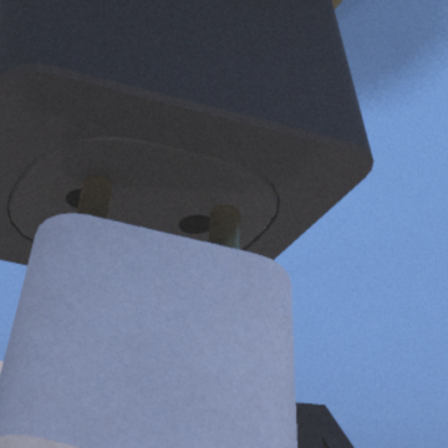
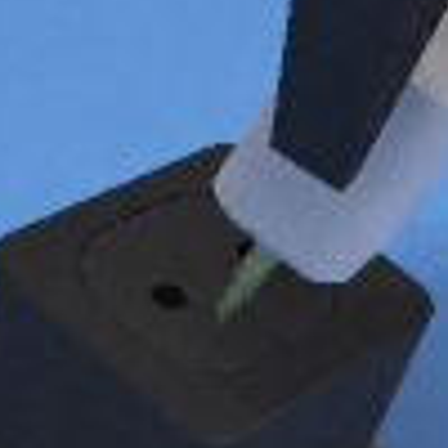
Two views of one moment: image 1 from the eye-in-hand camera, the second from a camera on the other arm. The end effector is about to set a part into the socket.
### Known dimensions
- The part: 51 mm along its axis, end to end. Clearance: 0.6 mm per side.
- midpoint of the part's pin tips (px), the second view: [251, 292]
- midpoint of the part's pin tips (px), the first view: [161, 198]
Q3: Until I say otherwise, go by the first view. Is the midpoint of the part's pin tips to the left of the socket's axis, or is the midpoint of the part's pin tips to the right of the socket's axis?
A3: right
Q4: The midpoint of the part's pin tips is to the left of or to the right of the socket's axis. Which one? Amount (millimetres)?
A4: right, 3.2 mm
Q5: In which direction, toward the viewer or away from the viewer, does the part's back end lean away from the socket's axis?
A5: toward
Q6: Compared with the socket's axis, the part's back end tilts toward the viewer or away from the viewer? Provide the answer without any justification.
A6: toward
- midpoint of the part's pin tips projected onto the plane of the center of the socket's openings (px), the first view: [160, 186]
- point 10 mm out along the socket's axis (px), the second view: [230, 224]
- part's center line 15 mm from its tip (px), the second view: [301, 219]
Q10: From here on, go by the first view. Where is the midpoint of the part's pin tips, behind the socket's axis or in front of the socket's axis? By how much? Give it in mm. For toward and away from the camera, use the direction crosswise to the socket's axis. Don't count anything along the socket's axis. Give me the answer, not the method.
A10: in front, 6.6 mm
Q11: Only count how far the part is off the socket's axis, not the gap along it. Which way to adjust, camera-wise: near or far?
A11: Far.
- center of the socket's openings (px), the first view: [140, 211]
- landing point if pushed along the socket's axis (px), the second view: [247, 303]
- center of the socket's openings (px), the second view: [211, 274]
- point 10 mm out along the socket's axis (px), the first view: [143, 267]
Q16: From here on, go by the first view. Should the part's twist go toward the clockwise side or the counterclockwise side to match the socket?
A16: clockwise
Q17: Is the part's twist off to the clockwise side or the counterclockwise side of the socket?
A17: counterclockwise
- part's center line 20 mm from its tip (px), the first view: [149, 303]
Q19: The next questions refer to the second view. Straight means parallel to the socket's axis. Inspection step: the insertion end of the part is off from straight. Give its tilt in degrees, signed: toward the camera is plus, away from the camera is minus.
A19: 7°
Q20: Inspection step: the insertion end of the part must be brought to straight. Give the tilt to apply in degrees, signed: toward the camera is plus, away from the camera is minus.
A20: -7°
